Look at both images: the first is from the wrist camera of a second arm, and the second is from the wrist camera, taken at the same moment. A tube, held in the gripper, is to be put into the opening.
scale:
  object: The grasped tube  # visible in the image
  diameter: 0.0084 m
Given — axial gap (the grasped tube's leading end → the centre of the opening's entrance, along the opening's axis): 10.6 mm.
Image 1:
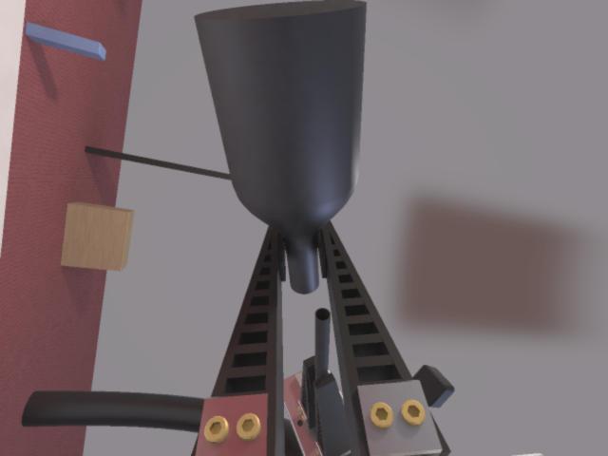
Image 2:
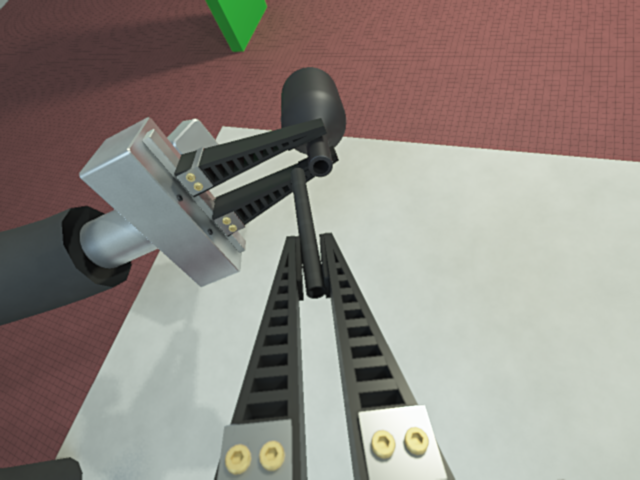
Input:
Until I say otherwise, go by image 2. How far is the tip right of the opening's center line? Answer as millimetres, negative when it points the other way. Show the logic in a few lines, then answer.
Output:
Tip at [297, 173], opening at [320, 167]
Gap along the axis ≈ 10.6 mm
Pushed straight in, it lands at [297, 164]
Its miss has a component of 23.5 px left
Scale that way ≈ 1.6 px/mm
Offset = 23.5 / 1.6 = 14.7 mm
So: -14.7
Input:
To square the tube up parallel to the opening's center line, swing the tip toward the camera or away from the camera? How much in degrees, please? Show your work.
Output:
If it were straight, the tube would be seen about 31° from end-on
It's seen about 32° from end-on
Its back end leans 32 - 31 = 1° away from the camera, so its tip points toward the camera
So: 1° away
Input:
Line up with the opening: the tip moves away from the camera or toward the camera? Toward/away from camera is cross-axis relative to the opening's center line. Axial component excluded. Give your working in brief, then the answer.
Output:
Image 2: tip at [297, 173], opening at [320, 167]
Image 1: tip at [322, 314], opening at [304, 283]
Let g be the gap along the axis, d the offset away from image 2's camera, and s the offset to the right in image 2
s ≈ -14.7 mm
In image 2 it looks 1.7 mm out along the axis: 0.5 g + 0.86 d + 0.06 s = 1.7
In image 1 it looks 7.8 mm across the axis (right is positive): -0.95 d - 0.32 s = 7.8
Solving: g = 10.8 mm, d = -3.3 mm
So: away
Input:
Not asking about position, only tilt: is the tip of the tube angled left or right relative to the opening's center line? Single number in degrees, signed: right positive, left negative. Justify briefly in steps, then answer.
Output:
Tip at [297, 173]
50 mm back along its center line: [306, 227]
If it were straight, that would be at [300, 227]
The difference has a component of 5.0 px right
At about 2.03 px/mm, that's 5.0 / 2.03 = 2.5 mm
Its back end leans asin(2.5 / 50) = 3° that way, so its tip points left
So: -3
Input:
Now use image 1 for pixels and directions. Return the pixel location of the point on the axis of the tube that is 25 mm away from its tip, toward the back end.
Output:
[322, 340]
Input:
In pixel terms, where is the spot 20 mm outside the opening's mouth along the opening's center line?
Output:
[306, 307]
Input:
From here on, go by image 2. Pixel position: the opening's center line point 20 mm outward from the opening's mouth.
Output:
[323, 184]
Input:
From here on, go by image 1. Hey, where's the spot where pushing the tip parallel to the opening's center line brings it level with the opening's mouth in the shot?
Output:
[322, 301]
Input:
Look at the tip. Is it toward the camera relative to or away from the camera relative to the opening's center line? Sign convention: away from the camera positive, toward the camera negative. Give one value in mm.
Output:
-12.6
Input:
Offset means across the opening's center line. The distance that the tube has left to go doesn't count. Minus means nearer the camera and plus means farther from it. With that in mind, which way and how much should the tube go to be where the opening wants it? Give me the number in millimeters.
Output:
+12.6 mm
